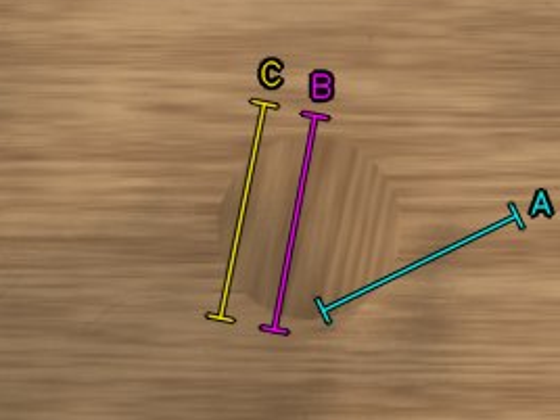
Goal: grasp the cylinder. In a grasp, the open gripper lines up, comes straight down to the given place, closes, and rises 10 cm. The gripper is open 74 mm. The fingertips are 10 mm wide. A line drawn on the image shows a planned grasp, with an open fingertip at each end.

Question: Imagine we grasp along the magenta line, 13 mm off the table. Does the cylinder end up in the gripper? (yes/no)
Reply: yes
